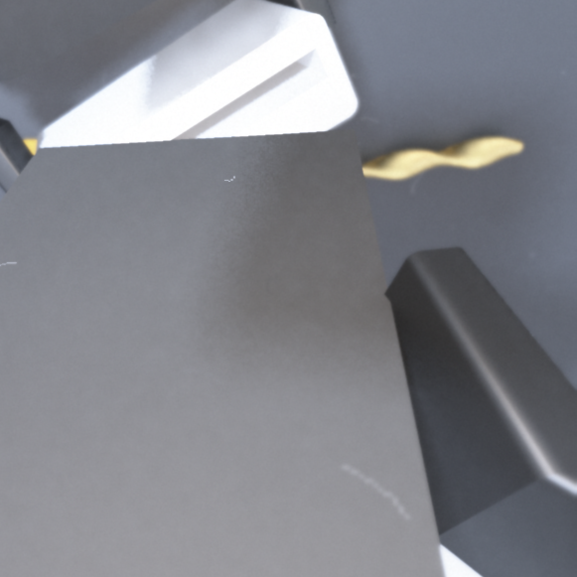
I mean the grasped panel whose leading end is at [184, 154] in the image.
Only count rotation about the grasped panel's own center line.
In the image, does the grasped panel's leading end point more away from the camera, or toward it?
Away

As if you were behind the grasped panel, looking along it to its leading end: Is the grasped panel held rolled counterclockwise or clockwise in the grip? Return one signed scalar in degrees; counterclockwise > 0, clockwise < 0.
8

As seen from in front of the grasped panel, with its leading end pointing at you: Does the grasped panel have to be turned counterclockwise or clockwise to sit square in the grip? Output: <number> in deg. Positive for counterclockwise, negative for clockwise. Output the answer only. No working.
8
